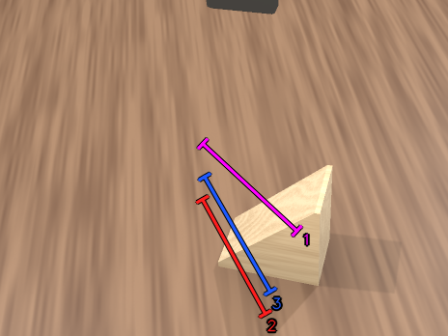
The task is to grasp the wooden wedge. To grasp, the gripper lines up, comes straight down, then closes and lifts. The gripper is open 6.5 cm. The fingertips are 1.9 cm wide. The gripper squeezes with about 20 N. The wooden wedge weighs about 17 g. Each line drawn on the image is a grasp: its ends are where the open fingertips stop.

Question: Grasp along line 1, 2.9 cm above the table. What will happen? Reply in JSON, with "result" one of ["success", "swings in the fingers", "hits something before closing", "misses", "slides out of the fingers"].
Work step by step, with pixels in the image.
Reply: Open fingertips: (202, 143) and (296, 230)
Way in: a finger hits the wooden wedge at (319, 196).
Answer: {"result": "hits something before closing"}
